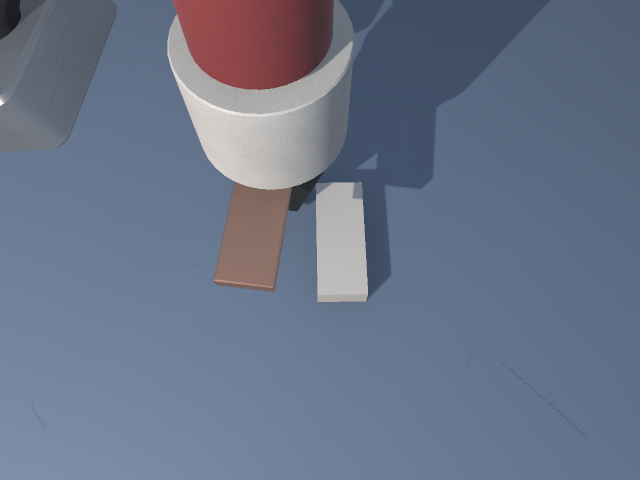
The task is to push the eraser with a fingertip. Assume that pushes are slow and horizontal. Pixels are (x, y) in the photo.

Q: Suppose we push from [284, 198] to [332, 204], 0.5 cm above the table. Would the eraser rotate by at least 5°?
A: Yes.
